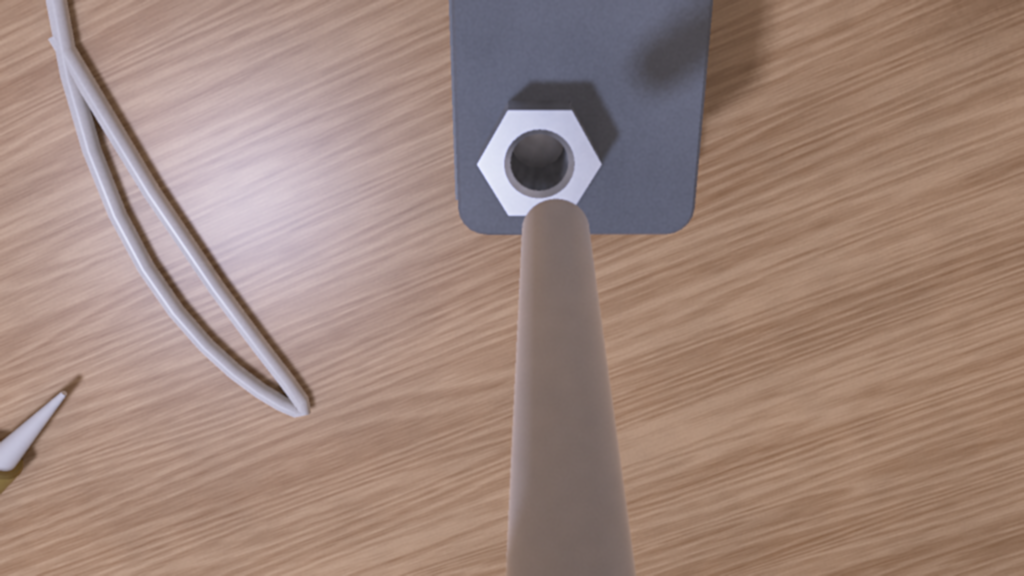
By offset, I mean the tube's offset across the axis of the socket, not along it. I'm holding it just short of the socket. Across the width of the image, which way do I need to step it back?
To the left.
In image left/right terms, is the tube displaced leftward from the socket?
No
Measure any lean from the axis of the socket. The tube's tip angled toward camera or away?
toward
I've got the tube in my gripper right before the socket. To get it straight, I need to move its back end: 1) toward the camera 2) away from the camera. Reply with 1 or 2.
1
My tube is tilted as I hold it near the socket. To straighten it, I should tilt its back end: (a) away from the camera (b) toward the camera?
b
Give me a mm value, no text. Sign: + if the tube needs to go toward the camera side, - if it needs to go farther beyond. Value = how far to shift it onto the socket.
1
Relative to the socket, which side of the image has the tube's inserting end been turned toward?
Right
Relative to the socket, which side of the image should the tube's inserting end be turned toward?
Left
